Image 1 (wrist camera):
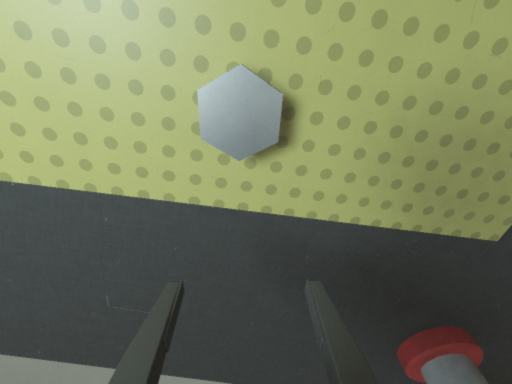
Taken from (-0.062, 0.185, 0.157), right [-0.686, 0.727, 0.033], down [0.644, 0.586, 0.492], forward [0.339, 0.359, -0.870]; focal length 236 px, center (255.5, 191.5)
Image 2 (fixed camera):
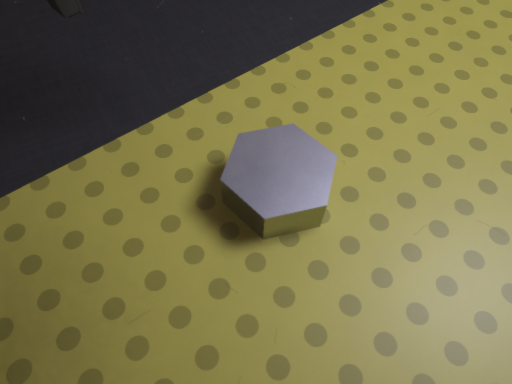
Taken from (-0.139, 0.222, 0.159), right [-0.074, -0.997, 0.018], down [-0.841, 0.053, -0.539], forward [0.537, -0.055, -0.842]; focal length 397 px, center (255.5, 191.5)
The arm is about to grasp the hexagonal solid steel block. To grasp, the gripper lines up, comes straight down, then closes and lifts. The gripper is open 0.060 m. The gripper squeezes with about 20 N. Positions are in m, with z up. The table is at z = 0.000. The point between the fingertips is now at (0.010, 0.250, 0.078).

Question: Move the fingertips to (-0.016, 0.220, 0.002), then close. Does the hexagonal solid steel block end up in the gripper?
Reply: No.

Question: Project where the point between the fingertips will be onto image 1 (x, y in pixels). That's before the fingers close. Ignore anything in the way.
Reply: (239, 154)

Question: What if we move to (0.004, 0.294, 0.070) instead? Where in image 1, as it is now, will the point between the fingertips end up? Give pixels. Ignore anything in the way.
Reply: (309, 302)

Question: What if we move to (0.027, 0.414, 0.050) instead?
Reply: (372, 351)
